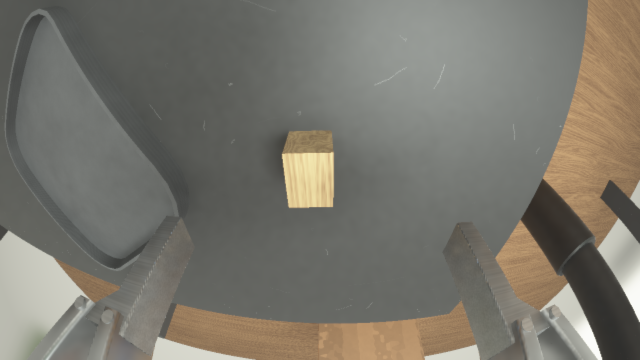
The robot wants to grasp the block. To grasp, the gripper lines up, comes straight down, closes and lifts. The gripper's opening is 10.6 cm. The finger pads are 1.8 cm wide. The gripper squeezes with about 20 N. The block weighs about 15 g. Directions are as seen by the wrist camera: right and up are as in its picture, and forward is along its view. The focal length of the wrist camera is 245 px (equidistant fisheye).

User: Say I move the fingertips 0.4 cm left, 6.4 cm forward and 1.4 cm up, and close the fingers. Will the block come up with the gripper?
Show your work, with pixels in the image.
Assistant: Open fingertips: (231, 191) and (394, 195)
Their height above the table: 1.3 cm
Way in: clear.
The fingers overlap it by 1.6 cm from their tips.
Width at the pads: 2.4 cm
Once gripped, the pads press on it head-on.
Weight: about 15 g
Center of mass: (310, 168), 1.6 cm horizontally from the middle of where it's gripped
The pads can hold that.
Answer: Yes
